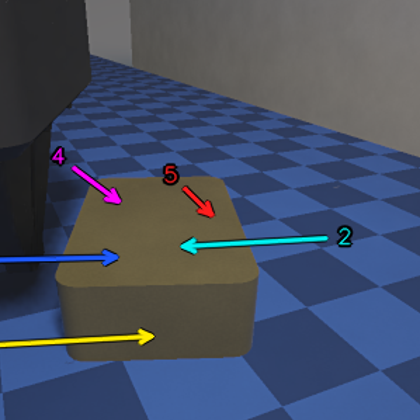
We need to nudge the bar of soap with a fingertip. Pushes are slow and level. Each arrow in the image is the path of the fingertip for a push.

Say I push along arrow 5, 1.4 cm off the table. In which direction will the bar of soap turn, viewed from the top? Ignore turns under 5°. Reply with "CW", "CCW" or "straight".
CW
